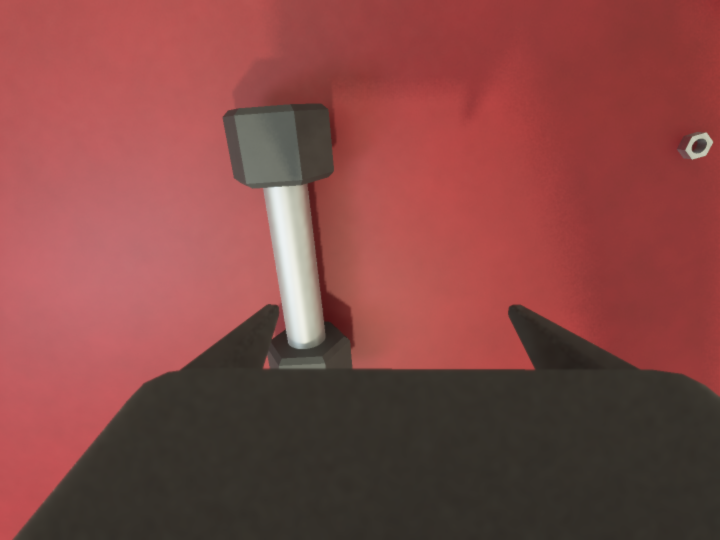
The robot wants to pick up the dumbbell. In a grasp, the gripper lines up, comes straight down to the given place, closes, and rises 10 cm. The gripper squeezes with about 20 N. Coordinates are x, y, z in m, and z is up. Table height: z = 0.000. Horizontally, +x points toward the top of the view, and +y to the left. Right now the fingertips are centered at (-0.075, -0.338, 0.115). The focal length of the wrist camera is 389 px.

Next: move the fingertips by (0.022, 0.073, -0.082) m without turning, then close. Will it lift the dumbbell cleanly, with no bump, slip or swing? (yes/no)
no

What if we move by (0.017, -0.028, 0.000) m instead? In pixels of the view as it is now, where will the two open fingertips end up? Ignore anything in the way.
(357, 265) and (599, 265)

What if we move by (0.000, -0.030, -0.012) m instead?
(362, 295) and (576, 295)
